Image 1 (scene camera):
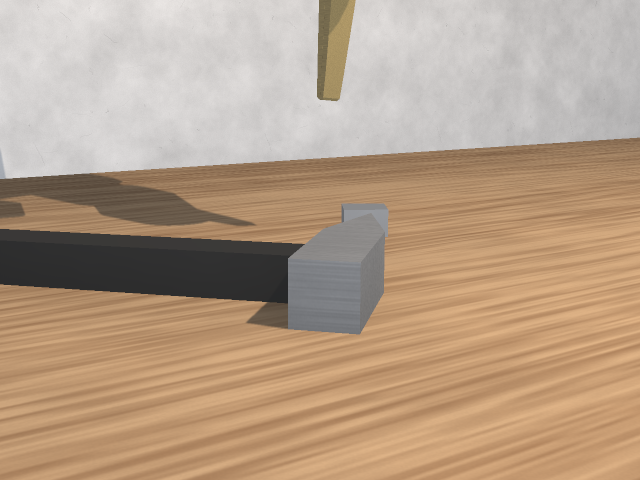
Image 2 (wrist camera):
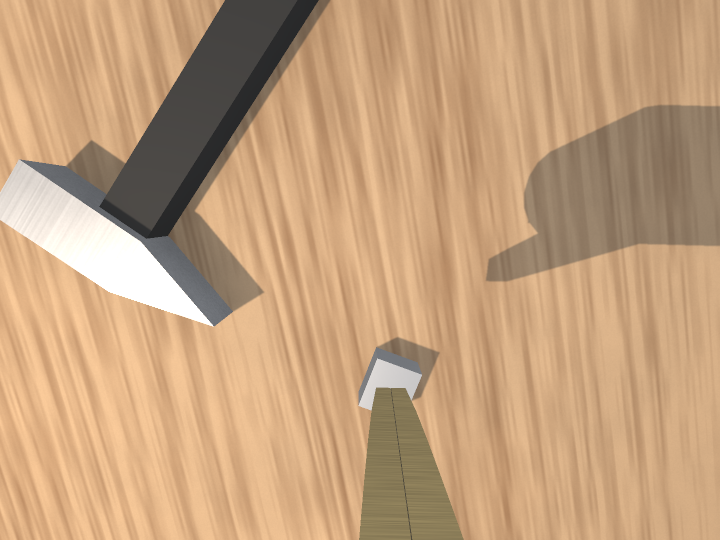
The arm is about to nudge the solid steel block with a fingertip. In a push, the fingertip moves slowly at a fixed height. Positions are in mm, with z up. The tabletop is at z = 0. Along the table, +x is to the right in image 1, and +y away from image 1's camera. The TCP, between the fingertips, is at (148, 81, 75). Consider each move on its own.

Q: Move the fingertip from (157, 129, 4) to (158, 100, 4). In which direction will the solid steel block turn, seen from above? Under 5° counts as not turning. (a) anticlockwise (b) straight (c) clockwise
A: a

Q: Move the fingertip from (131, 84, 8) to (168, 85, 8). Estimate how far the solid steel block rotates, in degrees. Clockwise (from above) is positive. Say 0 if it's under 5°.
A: -38

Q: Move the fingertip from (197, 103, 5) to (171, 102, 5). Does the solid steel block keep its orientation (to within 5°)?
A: No.

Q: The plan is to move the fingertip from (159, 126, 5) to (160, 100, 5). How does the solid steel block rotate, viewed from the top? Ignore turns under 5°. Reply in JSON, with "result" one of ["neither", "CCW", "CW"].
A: {"result": "CCW"}

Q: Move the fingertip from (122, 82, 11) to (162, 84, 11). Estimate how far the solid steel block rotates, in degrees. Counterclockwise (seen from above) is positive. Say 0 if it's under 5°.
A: 25

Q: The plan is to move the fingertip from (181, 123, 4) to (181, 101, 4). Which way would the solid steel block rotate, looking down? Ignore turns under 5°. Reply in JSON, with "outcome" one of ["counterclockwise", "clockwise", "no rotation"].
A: {"outcome": "clockwise"}

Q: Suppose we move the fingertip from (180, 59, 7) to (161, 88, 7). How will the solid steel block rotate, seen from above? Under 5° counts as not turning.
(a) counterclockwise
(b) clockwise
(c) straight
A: b

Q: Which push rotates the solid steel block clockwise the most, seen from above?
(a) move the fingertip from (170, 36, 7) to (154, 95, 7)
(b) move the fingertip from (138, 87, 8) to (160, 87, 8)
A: (a)
